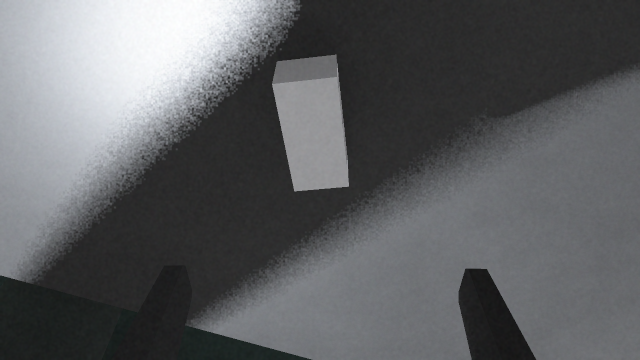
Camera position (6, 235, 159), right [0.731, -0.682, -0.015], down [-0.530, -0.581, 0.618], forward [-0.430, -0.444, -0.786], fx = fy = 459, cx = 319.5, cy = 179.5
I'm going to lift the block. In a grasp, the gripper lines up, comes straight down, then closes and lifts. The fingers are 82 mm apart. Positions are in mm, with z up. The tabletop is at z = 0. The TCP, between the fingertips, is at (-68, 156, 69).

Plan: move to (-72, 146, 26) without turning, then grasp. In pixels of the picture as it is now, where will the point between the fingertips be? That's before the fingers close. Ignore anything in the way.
(333, 208)

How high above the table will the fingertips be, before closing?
26 mm

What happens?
The fingers miss it, and close on air.

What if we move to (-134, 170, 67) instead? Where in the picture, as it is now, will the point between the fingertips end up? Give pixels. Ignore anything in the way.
(157, 337)

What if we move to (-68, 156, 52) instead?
(325, 239)

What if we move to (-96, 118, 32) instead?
(336, 283)
